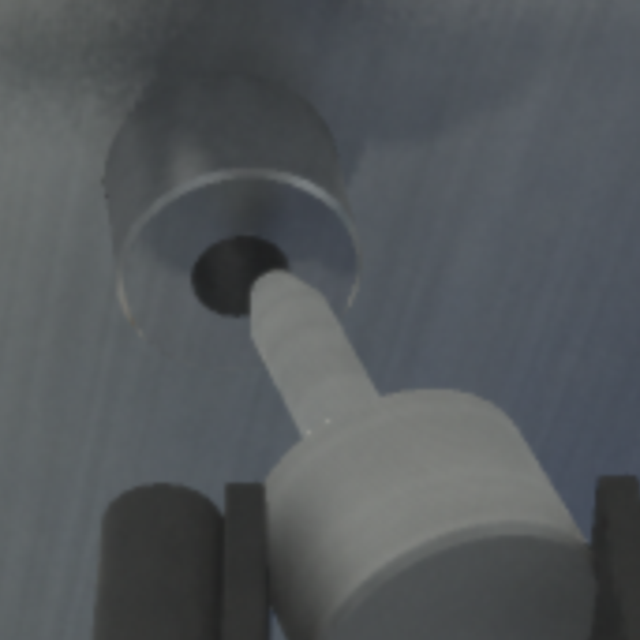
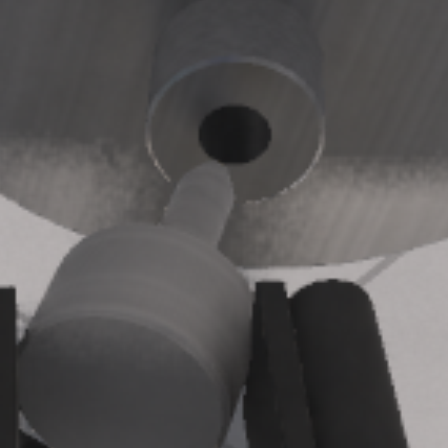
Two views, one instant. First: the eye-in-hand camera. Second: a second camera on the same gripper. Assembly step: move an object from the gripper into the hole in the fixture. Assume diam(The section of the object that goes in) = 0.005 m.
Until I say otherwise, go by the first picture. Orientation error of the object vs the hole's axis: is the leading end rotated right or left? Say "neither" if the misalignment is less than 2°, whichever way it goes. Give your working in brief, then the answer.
Leading end at [273, 290]
20 mm back along its center line: [389, 508]
If it were straight, that would be at [319, 510]
The difference has a component of 69.7 px right
At about 18.34 px/mm, that's 69.7 / 18.34 = 3.8 mm
Its back end leans asin(3.8 / 20) = 11° that way, so its leading end points left
Final answer: left

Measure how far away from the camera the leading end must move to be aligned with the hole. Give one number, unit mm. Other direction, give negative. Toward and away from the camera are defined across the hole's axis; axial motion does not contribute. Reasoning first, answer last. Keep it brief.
The first picture: leading end at [273, 290], hole at [240, 277]
The second picture: leading end at [213, 175], hole at [234, 135]
Let g be the gap along the axis, d the offset away from the first picture's camera, and s the offset to the right in the first picture
s ≈ 1.8 mm
In the first picture it looks 1.1 mm out along the axis: 0.6 g + 0.8 d - 0.01 s = 1.1
In the second picture it looks 3.5 mm out along the axis: 0.56 g - 0.83 d + 0.08 s = 3.5
Solving: g = 3.8 mm, d = -1.5 mm
Final answer: 1.5

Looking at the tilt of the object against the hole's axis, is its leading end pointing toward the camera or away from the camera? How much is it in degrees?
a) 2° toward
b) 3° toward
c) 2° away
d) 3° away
b

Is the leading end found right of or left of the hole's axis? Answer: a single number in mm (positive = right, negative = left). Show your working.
Leading end at [273, 290], hole at [240, 277]
Gap along the axis ≈ 3.8 mm
Pushed straight in, it lands at [265, 253]
Its miss has a component of 29.3 px right
Scale that way ≈ 16.05 px/mm
Offset = 29.3 / 16.05 = 1.8 mm
Final answer: 1.8
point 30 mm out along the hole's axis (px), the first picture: [305, 615]
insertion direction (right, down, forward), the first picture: [-0.13, -0.69, 0.71]
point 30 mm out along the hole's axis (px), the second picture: [226, 366]
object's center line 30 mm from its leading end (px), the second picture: [119, 396]
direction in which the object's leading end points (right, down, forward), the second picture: [0.31, -0.61, 0.73]
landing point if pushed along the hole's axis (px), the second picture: [214, 150]
